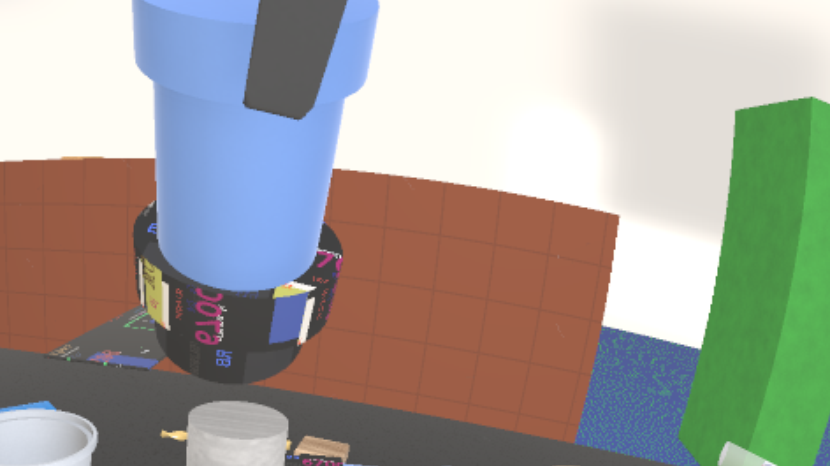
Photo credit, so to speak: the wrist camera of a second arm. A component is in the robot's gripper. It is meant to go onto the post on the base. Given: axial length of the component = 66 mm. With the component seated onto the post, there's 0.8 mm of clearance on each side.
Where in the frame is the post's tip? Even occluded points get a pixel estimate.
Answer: x=238, y=418
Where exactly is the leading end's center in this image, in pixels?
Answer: x=229, y=326
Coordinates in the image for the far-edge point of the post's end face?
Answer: x=239, y=401
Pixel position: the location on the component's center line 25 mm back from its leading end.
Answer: x=238, y=224
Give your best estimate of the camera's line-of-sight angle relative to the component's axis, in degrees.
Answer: 43
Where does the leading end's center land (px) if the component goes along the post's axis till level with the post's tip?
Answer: x=224, y=419
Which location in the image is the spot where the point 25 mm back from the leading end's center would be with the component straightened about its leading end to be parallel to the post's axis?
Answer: x=236, y=197
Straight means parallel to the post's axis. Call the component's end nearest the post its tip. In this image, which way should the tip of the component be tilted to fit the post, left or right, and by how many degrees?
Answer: Right, 2 degrees
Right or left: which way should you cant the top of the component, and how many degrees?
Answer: Left, 2 degrees
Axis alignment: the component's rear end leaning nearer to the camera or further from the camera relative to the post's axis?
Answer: nearer
